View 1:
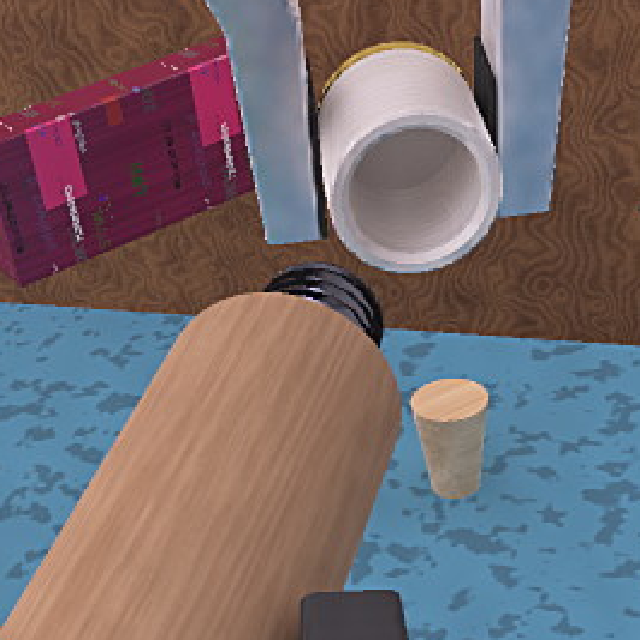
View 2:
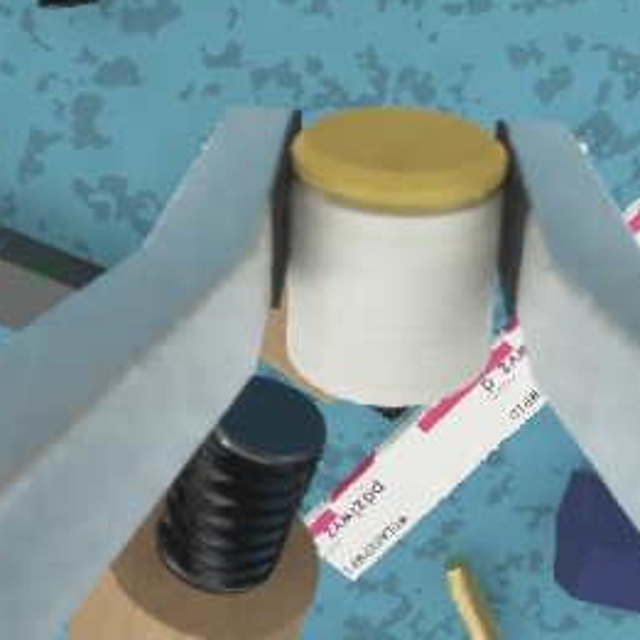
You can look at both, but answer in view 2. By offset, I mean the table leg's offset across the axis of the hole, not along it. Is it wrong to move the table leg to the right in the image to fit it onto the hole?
No
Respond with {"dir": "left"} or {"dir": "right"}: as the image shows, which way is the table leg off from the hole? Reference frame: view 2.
{"dir": "left"}
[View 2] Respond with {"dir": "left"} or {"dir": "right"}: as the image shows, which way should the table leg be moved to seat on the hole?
{"dir": "right"}
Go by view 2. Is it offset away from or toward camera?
Away
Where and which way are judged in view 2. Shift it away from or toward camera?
Toward
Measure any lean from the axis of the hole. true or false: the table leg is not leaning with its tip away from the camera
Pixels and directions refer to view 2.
false
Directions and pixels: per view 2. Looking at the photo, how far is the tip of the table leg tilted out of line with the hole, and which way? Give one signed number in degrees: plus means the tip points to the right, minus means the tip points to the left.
18°
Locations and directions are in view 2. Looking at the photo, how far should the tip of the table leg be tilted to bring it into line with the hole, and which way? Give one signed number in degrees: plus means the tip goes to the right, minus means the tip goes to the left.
-18°
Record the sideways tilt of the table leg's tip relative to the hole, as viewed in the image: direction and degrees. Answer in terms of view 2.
Right, 18°
